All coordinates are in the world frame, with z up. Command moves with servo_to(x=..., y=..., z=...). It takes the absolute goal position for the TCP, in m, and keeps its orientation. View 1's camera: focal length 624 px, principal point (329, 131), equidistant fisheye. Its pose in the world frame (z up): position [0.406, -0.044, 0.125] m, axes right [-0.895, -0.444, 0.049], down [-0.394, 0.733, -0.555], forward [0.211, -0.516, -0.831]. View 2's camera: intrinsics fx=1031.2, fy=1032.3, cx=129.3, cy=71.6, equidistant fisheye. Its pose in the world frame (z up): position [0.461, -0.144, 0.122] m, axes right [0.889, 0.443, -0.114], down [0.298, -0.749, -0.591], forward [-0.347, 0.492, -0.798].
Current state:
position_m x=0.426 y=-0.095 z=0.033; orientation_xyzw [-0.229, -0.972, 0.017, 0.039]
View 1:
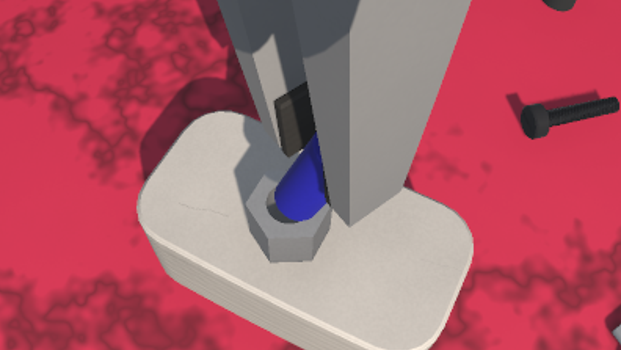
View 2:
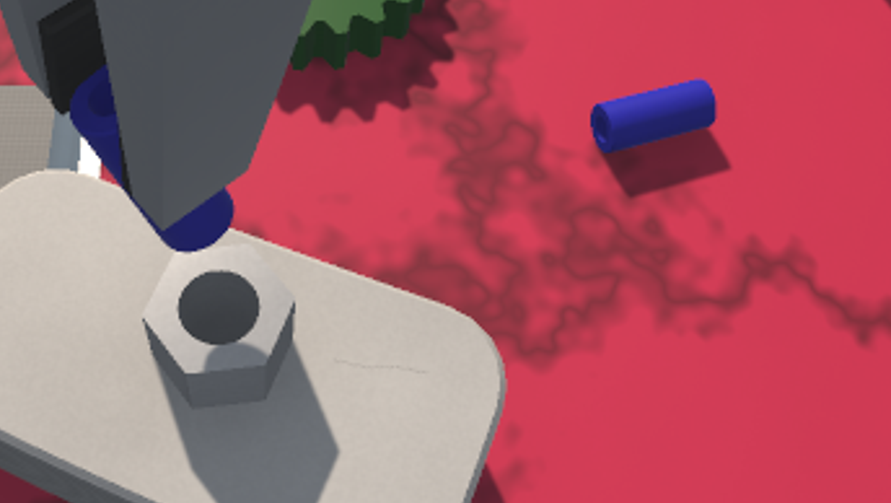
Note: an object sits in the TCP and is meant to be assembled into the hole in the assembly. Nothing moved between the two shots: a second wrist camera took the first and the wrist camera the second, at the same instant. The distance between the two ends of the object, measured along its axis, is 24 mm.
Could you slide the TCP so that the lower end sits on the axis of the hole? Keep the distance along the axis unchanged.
servo_to(x=0.430, y=-0.099, z=0.033)
